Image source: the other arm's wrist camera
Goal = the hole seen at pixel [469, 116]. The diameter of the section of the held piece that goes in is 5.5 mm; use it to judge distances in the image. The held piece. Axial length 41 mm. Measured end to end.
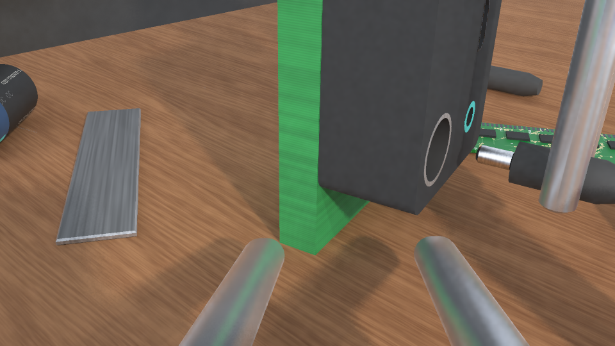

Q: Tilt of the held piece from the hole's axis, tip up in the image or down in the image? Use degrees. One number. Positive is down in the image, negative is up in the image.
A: 0

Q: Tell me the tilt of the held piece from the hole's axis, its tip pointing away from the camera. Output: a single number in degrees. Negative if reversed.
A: 0

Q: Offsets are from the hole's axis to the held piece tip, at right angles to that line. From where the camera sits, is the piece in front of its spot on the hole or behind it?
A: in front

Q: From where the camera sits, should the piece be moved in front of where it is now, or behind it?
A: behind
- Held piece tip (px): (477, 153)
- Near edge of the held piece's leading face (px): (476, 153)
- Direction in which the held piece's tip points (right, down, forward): [-0.86, -0.25, 0.45]
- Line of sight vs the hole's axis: 77°
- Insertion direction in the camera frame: [-0.86, -0.25, 0.45]
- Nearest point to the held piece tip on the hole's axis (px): (490, 121)
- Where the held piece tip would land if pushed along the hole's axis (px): (456, 148)
